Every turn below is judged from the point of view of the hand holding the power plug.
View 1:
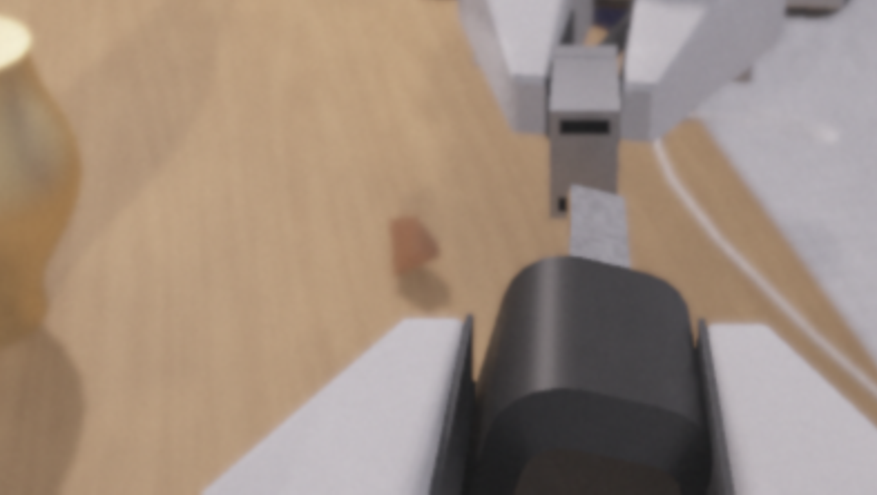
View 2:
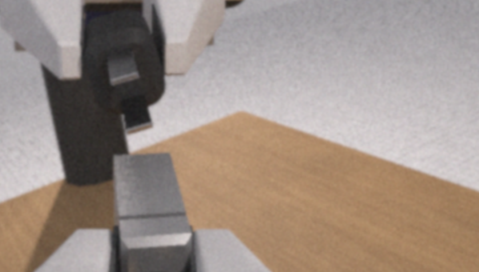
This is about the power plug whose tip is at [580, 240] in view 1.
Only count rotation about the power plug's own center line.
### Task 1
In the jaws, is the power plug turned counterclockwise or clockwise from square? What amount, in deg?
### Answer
clockwise, 15 degrees
